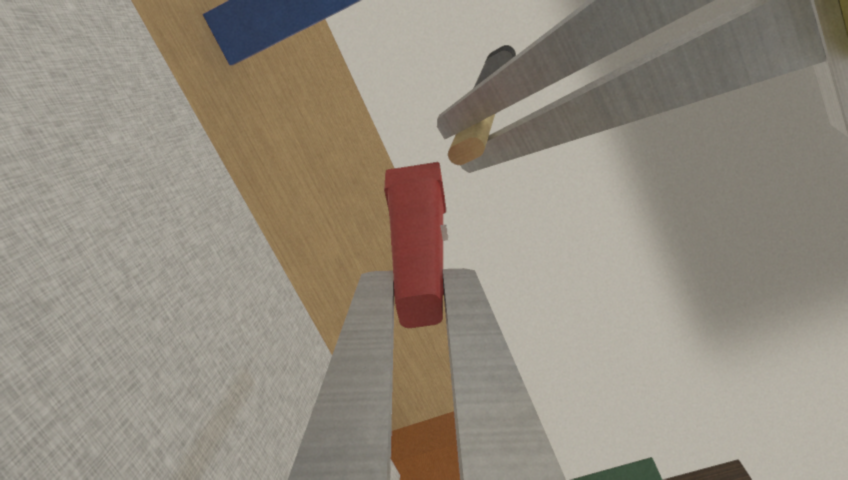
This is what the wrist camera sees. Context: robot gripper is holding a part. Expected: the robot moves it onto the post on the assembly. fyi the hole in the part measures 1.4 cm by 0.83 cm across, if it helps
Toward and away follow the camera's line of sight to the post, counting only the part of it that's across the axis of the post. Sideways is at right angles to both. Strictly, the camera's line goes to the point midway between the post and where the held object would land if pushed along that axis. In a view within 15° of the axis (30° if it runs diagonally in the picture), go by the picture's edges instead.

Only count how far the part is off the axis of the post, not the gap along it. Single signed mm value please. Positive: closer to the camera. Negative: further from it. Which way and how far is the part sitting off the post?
-11.6
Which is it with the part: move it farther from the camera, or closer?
Move it closer to the camera, 11.6 mm.
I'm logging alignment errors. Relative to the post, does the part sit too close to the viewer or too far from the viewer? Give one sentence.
It sits too far from the viewer.
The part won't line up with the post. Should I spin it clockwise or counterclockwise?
Spin it 23.5° counterclockwise.
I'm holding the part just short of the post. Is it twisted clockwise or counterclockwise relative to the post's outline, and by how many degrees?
Clockwise, 23.5 degrees.
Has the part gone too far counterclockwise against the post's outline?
No
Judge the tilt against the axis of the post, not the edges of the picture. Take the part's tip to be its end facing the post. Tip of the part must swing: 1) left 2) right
2
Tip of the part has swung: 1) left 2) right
1
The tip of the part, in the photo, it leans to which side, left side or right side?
left
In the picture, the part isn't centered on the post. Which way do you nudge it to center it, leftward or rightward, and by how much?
Rightward, 11.0 mm
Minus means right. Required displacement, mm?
-11.0 mm
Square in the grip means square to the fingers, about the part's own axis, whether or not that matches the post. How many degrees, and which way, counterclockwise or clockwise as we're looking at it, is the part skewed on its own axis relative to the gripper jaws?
7.7 degrees counterclockwise
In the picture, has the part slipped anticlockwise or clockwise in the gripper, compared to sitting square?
anticlockwise
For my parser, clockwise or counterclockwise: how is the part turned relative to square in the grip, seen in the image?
counterclockwise
